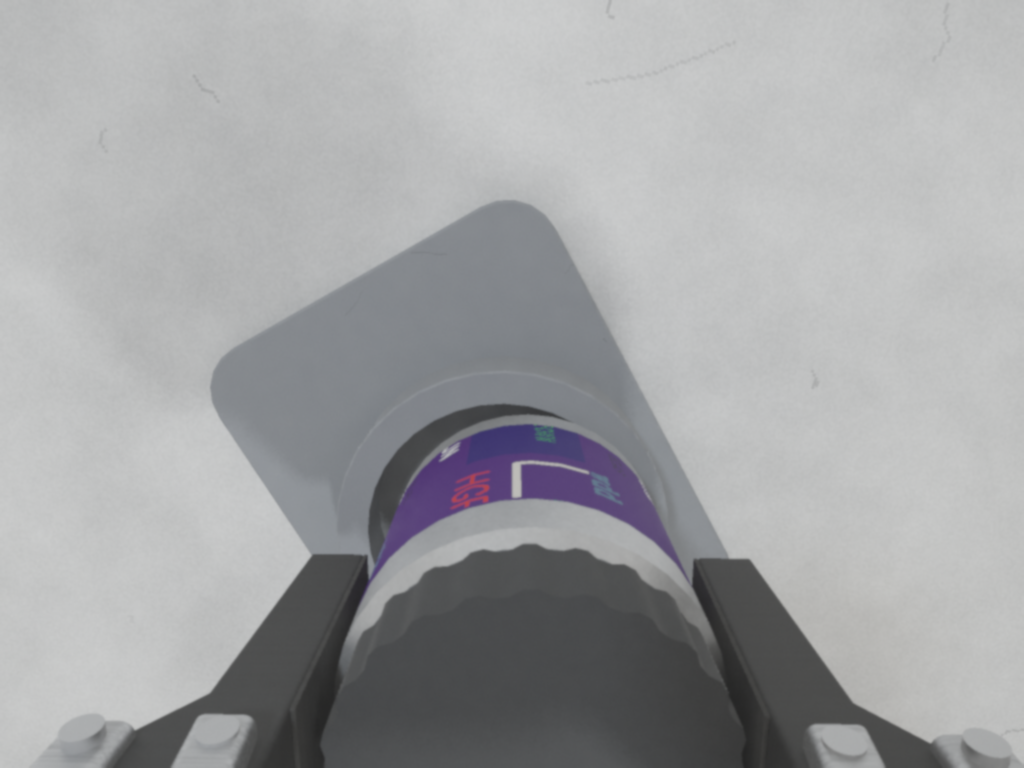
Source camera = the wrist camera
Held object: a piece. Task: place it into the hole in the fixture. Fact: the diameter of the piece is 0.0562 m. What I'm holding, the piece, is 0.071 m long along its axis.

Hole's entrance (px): (502, 533)
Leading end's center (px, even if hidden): (525, 536)
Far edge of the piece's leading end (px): (524, 642)
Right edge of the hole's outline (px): (636, 533)
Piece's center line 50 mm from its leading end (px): (529, 678)
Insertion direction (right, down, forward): [0.00, -0.23, 0.97]

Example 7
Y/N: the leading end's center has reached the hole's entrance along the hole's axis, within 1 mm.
Yes
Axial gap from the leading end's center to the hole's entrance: 0.1 mm
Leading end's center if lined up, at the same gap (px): (502, 533)

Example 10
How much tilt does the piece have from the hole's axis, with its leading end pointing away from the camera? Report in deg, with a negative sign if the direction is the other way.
0

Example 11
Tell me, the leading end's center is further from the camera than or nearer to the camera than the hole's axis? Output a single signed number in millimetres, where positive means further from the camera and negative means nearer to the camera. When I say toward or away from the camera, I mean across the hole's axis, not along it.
0.5
